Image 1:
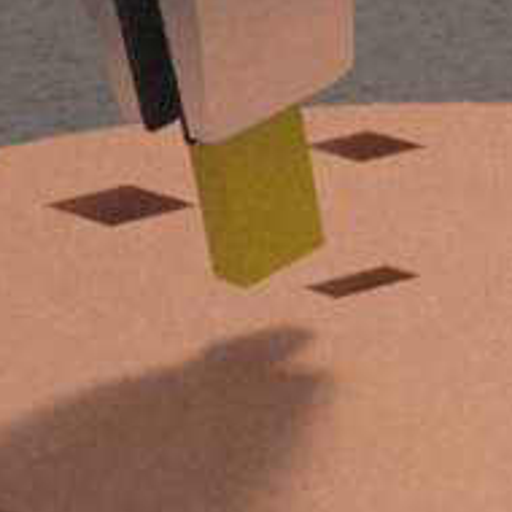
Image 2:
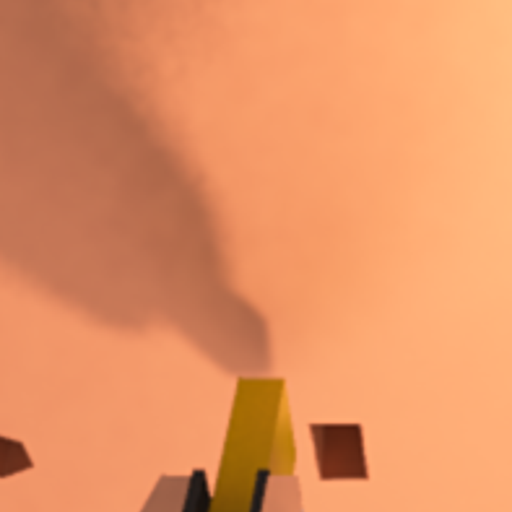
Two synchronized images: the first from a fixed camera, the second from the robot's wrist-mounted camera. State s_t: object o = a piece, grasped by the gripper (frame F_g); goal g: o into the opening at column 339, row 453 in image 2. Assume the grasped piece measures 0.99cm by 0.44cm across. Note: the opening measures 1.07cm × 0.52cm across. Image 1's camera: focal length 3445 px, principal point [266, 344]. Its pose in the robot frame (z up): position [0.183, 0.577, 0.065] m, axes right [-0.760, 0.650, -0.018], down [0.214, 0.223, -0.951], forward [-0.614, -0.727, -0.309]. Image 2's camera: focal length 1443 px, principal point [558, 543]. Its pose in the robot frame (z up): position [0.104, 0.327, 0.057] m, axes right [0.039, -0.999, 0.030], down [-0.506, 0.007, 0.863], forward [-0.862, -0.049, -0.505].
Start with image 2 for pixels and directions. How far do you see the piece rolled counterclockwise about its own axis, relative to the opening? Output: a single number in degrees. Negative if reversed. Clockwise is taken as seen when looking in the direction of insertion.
+1
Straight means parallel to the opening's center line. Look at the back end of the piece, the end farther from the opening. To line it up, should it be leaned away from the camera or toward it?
Away
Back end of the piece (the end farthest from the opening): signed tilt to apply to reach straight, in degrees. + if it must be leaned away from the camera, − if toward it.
13°
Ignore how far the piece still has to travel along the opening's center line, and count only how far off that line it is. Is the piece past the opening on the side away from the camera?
No
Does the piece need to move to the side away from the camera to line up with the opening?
Yes
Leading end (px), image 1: [270, 260]
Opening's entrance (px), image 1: [361, 280]
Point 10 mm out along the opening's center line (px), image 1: [360, 179]
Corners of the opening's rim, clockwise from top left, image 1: [301, 286], [384, 263], [421, 275], [337, 298]
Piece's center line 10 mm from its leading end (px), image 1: [251, 162]
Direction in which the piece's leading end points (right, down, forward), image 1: [0.17, 0.87, 0.46]
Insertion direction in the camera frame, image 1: [0.02, 0.95, 0.31]
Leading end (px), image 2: [268, 417]
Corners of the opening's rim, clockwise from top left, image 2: [310, 424], [359, 424], [367, 480], [320, 480]
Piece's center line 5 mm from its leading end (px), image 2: [261, 452]
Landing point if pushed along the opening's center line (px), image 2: [272, 364]
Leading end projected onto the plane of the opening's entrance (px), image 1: [271, 327]
